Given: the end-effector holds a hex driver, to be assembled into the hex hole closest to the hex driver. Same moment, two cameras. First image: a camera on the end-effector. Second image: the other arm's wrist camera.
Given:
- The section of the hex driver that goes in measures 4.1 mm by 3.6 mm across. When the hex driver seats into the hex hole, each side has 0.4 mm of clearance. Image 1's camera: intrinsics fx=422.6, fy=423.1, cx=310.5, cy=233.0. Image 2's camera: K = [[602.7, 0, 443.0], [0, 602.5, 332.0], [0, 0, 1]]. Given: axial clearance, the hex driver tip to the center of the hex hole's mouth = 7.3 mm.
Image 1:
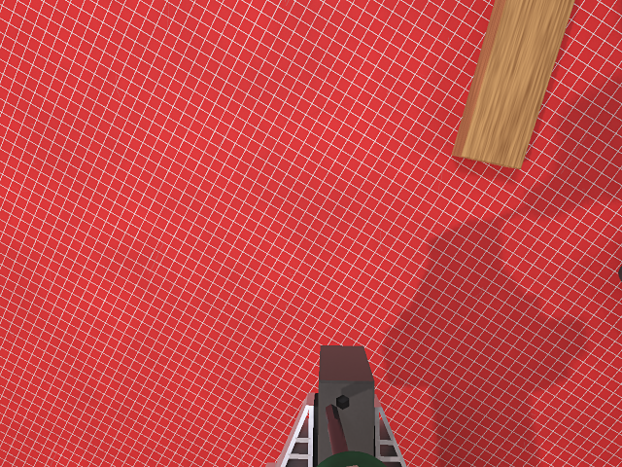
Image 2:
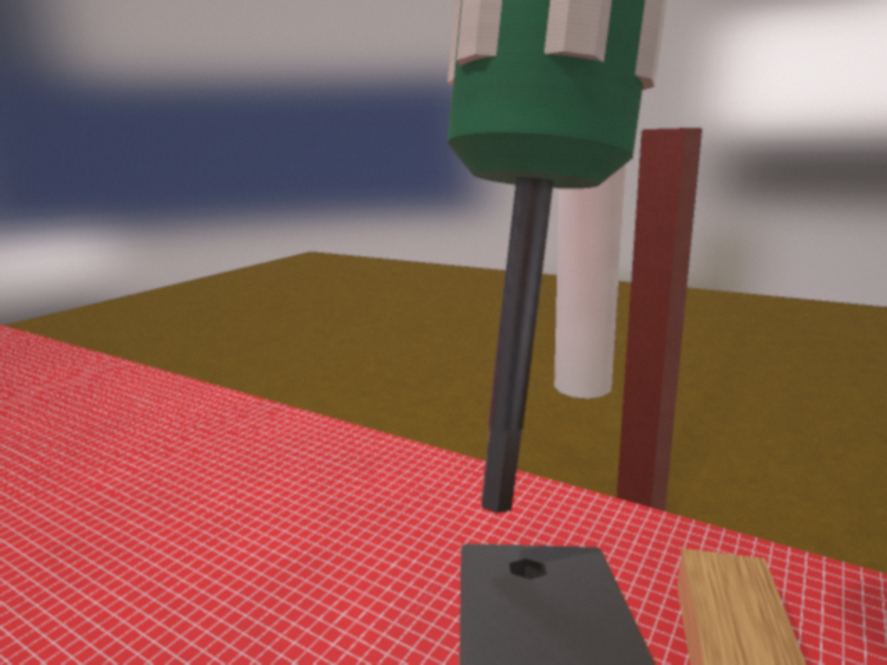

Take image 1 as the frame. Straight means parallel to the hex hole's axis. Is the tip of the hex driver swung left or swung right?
It's swung left.
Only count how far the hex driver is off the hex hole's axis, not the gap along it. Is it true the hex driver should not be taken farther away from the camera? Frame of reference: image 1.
No
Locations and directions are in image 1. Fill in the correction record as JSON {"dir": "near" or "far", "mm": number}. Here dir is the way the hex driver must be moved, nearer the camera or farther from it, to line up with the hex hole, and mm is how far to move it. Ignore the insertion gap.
{"dir": "far", "mm": 0.8}
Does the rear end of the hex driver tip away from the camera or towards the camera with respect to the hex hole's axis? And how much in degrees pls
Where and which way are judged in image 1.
away, 1°
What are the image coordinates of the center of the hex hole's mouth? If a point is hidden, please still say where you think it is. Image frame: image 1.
(342,402)
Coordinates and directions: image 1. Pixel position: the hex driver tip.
(331,410)
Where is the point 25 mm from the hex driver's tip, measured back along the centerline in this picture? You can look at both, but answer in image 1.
(341,455)
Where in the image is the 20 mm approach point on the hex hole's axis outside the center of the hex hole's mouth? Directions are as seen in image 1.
(345,432)
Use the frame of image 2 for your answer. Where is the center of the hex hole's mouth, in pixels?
(527,568)
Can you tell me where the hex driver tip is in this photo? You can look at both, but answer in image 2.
(496,507)
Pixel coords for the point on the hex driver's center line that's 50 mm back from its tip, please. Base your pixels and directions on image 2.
(548,62)
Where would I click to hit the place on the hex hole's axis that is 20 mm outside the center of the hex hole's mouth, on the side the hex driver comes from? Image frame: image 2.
(532,403)
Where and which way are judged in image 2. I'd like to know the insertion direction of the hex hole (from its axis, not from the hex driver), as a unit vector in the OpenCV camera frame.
[-0.01, 0.99, 0.12]
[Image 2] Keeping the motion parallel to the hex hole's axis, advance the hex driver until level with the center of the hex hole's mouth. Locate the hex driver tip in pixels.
(494,565)
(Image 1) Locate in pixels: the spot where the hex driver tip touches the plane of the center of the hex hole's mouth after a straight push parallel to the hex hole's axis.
(330,400)
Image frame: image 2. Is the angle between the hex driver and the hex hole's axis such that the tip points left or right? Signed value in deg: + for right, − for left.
-5
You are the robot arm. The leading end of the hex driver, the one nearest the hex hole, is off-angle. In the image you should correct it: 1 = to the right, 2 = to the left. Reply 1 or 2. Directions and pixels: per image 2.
1
